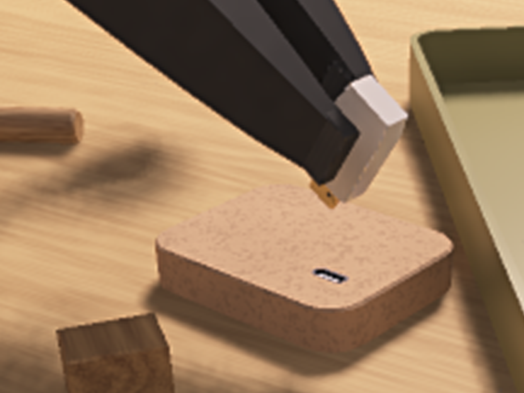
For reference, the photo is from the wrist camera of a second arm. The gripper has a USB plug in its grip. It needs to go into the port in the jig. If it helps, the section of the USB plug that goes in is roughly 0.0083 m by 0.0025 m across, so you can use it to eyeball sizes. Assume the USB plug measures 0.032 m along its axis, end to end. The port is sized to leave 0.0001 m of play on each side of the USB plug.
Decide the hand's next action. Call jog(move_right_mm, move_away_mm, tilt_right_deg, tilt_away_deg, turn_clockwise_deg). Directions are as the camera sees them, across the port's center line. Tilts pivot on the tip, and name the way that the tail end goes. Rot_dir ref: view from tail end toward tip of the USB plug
jog(1.2, -2.6, -24, 25, 0)
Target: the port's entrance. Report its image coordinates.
(330, 275)
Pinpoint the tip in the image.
(321, 196)
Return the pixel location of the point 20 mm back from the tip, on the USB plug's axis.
(356, 137)
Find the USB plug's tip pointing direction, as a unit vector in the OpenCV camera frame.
[-0.40, 0.46, 0.79]
